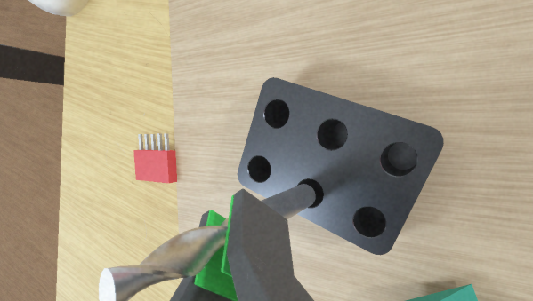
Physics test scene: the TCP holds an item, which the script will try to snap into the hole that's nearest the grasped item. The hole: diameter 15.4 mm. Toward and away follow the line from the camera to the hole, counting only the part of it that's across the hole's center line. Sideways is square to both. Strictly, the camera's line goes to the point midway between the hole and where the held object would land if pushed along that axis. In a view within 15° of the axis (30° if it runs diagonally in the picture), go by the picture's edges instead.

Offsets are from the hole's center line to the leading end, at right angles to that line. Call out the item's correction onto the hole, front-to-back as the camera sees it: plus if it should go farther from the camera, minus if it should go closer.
-1.0 mm
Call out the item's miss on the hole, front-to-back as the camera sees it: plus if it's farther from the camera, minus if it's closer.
+1.0 mm
